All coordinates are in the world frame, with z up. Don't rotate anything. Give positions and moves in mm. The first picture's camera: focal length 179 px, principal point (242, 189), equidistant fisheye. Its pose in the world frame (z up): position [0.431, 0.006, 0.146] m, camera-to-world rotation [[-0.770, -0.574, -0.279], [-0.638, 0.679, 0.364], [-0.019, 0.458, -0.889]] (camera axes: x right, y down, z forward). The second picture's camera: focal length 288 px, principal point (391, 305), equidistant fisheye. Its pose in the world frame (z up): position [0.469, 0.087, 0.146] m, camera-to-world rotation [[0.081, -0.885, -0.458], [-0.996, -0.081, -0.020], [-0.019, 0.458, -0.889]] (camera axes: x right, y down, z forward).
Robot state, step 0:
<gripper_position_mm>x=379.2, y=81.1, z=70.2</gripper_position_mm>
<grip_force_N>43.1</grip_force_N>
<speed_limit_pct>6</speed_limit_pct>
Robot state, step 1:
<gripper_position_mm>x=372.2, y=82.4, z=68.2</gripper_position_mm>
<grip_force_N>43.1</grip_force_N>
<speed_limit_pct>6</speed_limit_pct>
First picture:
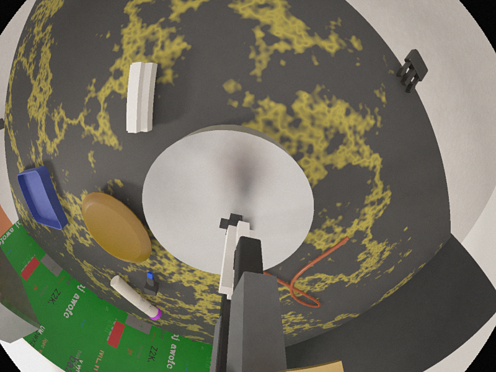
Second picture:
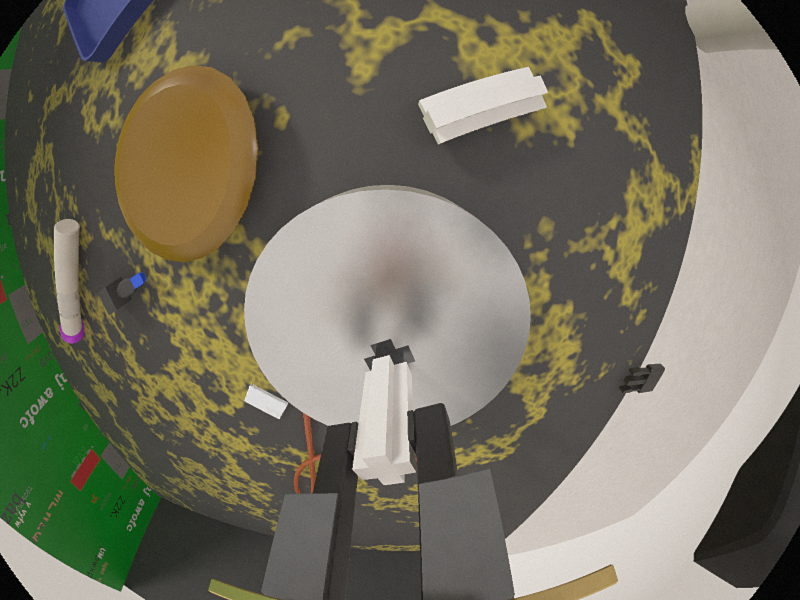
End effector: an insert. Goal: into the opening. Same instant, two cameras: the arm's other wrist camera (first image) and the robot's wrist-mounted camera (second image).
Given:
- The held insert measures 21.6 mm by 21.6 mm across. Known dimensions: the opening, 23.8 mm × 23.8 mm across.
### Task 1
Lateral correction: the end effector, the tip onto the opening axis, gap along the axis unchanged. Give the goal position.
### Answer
x=378.7, y=82.5, z=68.2

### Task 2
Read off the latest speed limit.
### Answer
6%

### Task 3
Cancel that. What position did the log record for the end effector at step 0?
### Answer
x=379.2, y=81.1, z=70.2
